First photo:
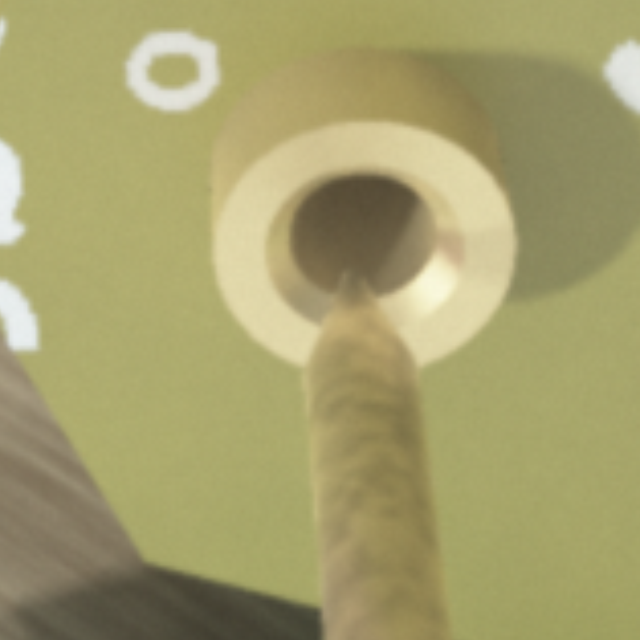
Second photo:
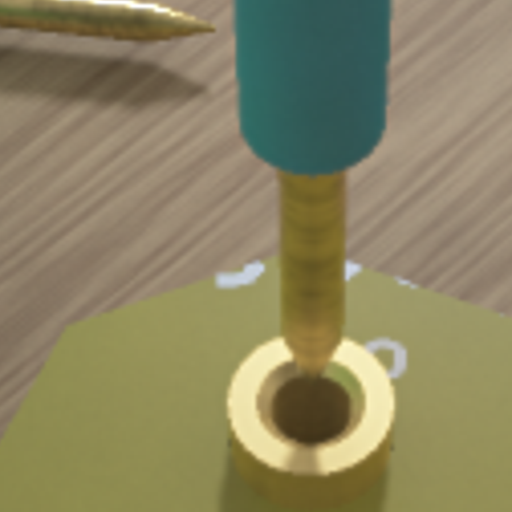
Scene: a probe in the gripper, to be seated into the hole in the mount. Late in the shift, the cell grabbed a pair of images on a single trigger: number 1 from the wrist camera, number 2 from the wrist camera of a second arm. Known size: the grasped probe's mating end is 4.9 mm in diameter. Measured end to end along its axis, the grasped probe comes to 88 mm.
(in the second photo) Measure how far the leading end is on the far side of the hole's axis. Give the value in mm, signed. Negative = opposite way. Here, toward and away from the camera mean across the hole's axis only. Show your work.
The second photo: leading end at (312, 381), hole at (311, 401)
The first photo: leading end at (351, 275), hole at (364, 250)
Let g be the gap along the axis, d the offset away from the second photo's camera, and s the offset to the right in the second photo
s ≈ 0.1 mm
In the second photo it looks 1.6 mm out along the axis: 0.52 g + 0.86 d = 1.6
In the first photo it looks -0.7 mm across the axis (right is positive): -1.0 d + 0.03 s = -0.7
Solving: g = 1.9 mm, d = 0.7 mm
Answer: 0.7
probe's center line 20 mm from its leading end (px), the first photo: (382, 574)
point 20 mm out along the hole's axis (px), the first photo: (396, 542)
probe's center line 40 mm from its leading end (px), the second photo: (312, 55)
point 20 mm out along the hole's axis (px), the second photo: (311, 260)
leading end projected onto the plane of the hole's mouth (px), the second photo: (312, 394)
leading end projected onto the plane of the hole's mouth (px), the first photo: (348, 249)
